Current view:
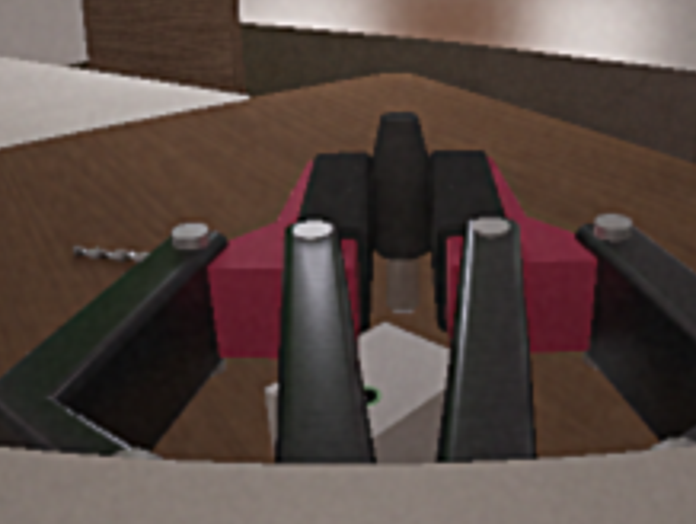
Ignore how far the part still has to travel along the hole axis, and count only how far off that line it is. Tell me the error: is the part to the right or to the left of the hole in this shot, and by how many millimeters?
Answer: To the right, 7.8 millimeters
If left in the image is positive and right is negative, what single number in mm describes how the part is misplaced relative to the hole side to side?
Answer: -7.8 mm
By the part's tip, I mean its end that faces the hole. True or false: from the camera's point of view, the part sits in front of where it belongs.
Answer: True
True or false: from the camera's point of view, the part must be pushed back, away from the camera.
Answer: True
